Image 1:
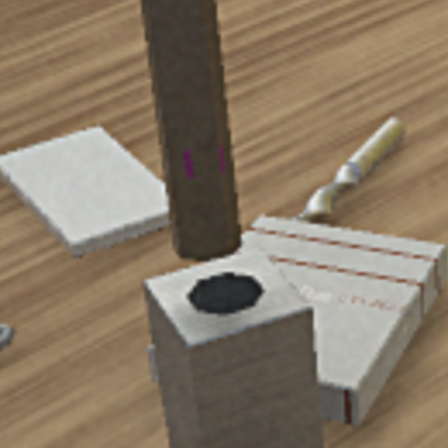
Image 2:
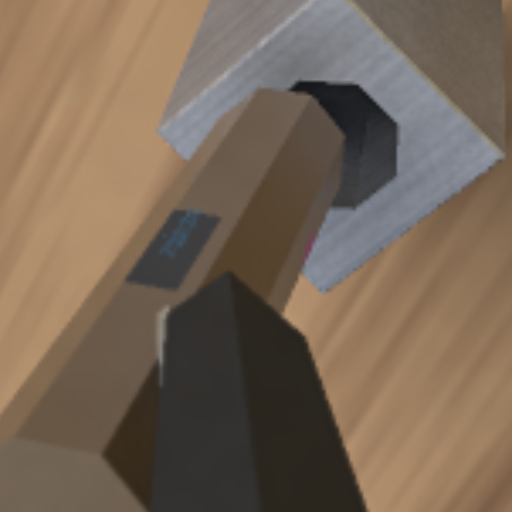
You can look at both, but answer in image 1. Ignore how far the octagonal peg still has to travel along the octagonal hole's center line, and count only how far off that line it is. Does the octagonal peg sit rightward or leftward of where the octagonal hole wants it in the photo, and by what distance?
Leftward, 2.2 mm
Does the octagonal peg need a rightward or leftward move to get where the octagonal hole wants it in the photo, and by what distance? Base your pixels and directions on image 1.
Rightward, 2.2 mm
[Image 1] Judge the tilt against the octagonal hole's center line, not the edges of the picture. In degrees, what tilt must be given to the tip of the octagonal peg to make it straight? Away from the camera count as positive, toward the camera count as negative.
+9.3°
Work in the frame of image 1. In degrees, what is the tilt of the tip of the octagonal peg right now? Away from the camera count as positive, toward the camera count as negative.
-9.3°
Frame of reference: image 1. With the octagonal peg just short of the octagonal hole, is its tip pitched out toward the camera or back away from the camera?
Out toward the camera
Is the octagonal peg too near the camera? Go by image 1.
No
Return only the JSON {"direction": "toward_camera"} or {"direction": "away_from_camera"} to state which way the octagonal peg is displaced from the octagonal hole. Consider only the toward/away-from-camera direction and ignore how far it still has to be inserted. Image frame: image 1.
{"direction": "away_from_camera"}
